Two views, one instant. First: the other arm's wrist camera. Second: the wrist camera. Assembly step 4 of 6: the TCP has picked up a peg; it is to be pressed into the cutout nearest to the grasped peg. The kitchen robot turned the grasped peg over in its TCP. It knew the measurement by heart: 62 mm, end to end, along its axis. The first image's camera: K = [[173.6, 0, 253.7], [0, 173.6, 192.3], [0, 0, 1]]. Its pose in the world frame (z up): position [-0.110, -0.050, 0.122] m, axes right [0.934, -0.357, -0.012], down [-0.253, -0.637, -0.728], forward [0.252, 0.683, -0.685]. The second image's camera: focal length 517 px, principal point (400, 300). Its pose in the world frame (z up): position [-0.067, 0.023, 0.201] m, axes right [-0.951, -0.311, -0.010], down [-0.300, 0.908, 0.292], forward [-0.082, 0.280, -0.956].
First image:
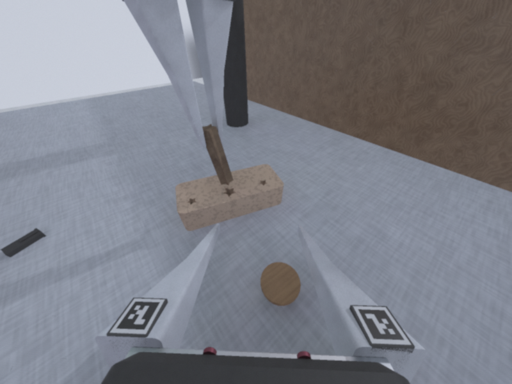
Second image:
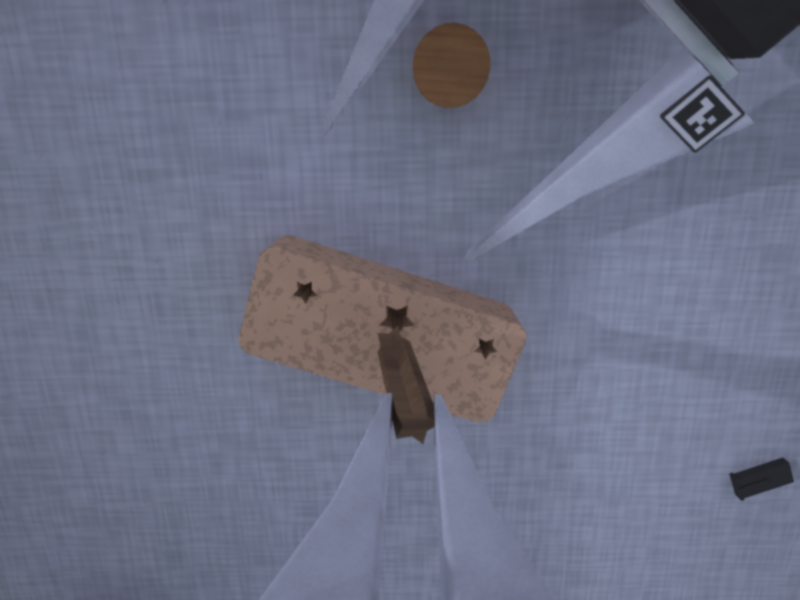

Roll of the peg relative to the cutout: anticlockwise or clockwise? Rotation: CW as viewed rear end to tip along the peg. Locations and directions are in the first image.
Anticlockwise
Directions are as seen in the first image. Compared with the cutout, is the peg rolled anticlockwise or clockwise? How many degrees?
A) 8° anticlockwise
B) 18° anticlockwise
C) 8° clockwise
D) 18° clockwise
B
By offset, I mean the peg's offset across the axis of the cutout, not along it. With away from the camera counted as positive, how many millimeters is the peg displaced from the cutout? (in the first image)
6.4 mm
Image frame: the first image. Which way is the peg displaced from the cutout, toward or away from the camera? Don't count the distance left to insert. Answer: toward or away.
away
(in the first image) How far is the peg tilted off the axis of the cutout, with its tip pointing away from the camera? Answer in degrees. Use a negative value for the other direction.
2
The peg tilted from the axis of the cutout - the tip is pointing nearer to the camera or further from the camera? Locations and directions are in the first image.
Further
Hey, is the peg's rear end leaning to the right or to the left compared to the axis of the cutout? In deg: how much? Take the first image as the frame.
Left, 8°
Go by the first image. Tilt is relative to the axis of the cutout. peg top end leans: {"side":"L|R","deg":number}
{"side":"L","deg":8}
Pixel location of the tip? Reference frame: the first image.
(226, 181)
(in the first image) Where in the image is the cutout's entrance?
(229, 191)
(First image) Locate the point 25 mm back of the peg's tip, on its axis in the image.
(220, 163)
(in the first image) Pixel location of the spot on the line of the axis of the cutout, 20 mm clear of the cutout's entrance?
(227, 177)
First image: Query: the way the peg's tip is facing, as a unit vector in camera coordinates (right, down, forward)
[0.15, 0.68, 0.72]
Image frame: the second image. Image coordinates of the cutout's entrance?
(396, 320)
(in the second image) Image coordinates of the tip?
(392, 342)
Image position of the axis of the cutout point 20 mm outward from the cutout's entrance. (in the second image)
(396, 337)
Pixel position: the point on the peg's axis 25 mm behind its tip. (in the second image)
(400, 369)
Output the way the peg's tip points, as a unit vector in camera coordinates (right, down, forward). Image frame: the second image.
[-0.13, -0.33, 0.93]
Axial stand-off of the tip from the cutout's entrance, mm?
9.7 mm
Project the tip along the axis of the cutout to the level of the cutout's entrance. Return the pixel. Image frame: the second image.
(392, 333)
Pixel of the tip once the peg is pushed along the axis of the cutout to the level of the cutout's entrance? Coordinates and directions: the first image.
(227, 187)
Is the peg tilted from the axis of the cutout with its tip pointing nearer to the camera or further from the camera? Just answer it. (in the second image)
Nearer
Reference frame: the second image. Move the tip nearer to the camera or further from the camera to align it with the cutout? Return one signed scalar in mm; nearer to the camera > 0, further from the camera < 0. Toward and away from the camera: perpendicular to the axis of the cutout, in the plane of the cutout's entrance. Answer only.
6.3
